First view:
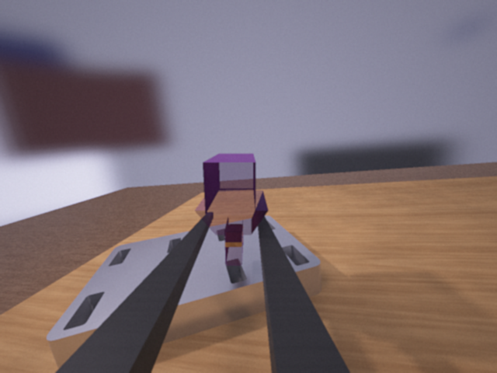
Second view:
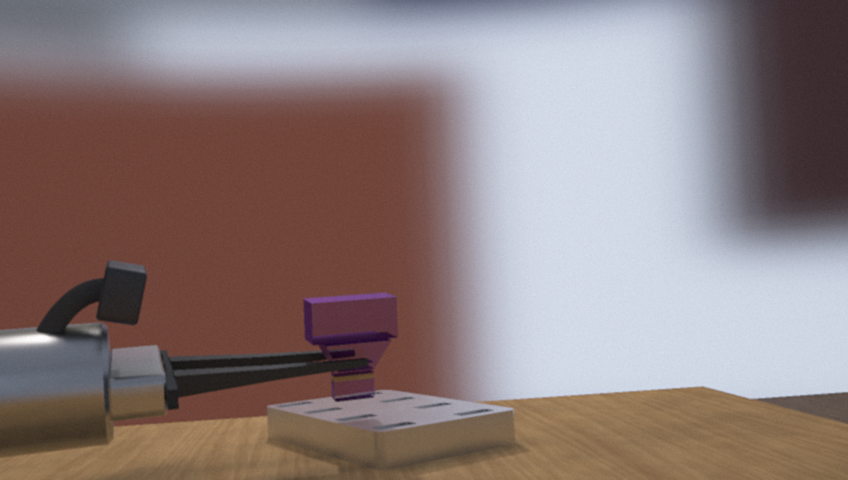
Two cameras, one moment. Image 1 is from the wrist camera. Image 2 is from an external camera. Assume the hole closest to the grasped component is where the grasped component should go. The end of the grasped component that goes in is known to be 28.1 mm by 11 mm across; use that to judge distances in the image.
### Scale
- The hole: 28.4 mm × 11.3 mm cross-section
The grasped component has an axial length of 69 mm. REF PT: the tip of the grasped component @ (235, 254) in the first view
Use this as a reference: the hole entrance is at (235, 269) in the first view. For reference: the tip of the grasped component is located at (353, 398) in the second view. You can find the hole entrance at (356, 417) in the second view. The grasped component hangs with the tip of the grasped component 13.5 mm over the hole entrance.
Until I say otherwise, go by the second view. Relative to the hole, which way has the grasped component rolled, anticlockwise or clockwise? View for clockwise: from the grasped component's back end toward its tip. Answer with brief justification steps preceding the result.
Across its tip, its midline runs from (334, 400) to (372, 395)
Matched to the hole, that would run from (336, 401) to (370, 394)
So it's rolled about 15° clockwise
Answer: clockwise
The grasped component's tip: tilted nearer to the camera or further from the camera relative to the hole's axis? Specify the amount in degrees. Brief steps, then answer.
If it were straight, the grasped component would be seen about 82° from end-on
It's seen about 76° from end-on
Its back end leans 82 - 76 = 6° nearer to the camera, so its tip points further from the camera
Answer: 6° further
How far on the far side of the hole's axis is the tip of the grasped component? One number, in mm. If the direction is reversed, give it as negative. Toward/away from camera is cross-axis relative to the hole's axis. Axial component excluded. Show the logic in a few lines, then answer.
The second view: tip at (353, 398), hole at (356, 417)
The first view: tip at (235, 254), hole at (235, 269)
Let g be the gap along the axis, d the offset away from the second view's camera, and s the offset to the right in the second view
s ≈ -1.2 mm
In the second view it looks 13.0 mm out along the axis: 0.99 g + 0.16 d = 13.0
In the first view it looks 1.5 mm across the axis (right is positive): -0.92 d + 0.39 s = 1.5
Solving: g = 13.5 mm, d = -2.1 mm
Answer: -2.1
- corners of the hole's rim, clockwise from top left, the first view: (224, 261), (238, 258), (247, 279), (231, 284)
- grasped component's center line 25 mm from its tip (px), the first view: (234, 221)
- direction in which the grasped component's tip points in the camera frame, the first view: [0.00, 0.97, 0.23]
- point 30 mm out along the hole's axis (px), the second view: (354, 373)
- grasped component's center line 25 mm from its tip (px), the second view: (352, 361)
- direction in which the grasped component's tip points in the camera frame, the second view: [0.03, 1.00, 0.06]
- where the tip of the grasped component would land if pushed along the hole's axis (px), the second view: (354, 418)
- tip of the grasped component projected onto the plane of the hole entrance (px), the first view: (237, 271)
